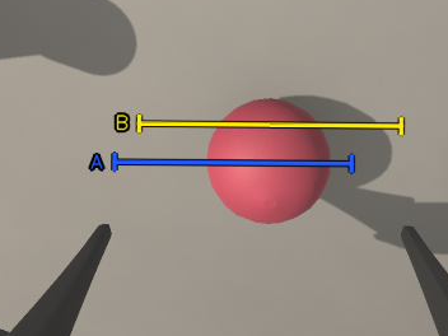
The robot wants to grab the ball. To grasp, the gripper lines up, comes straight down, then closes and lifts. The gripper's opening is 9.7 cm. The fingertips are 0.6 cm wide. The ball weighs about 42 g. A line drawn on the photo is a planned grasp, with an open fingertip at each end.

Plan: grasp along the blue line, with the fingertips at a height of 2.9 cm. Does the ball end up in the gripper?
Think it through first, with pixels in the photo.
Open fingertips: (114, 161) and (351, 163)
Way in: clear.
The fingers overlap it by 2.2 cm from their tips.
Width at the pads: 5.0 cm
Once gripped, the pads press on it about 10° from head-on.
Weight: about 42 g
Center of mass: (268, 159), 0.1 cm horizontally from the middle of where it's gripped
The pads can hold that.
Answer: Yes
